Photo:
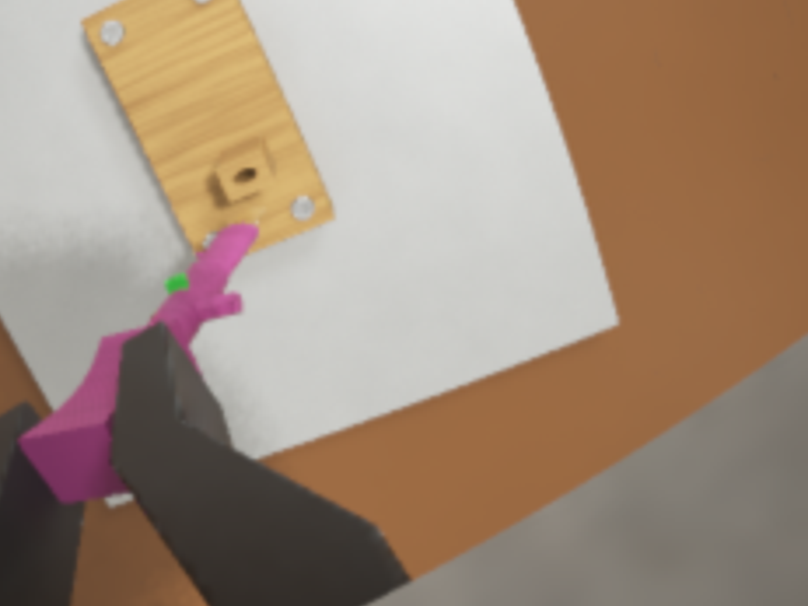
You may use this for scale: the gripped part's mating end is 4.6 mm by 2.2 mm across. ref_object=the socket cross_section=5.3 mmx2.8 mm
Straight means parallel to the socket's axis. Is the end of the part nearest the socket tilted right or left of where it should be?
right
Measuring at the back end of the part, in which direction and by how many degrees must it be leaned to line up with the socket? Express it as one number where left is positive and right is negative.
-10.9°
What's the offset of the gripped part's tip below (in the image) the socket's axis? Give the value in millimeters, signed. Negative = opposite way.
+2.6
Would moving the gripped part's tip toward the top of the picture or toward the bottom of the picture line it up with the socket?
Up
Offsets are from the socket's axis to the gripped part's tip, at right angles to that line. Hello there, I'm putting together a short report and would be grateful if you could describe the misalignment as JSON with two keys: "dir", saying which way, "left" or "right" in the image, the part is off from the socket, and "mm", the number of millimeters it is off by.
{"dir": "right", "mm": 2.5}
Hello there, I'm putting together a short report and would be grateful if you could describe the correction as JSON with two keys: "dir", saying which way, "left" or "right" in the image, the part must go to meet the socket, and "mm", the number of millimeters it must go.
{"dir": "left", "mm": 2.5}
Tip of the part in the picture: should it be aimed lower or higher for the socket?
lower
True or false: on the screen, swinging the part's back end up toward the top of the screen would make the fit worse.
False
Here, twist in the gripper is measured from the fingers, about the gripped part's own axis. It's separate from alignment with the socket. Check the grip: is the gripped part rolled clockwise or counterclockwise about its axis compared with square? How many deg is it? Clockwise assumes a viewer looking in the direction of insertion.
Hard to tell from this view: somewhere between 37.0 degrees clockwise and 0.0 degrees. A closer look or another angle would help.
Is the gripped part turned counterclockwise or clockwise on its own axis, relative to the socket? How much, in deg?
Can't tell exactly from this view: somewhere between 34.0 degrees clockwise and 3.0 degrees counterclockwise. I'd look again from closer, or from another side.
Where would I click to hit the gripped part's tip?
(253, 211)
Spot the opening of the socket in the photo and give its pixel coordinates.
(245, 176)
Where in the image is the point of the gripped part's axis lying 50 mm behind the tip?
(166, 337)
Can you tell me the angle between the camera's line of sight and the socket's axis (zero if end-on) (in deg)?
14.6 degrees
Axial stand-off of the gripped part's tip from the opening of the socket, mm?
Can't tell exactly from nearly end-on: about 5 to 24 mm. A look from the side would settle it.
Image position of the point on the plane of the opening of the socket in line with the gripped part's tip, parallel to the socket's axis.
(257, 189)
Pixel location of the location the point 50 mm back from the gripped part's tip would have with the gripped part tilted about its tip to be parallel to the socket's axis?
(236, 319)
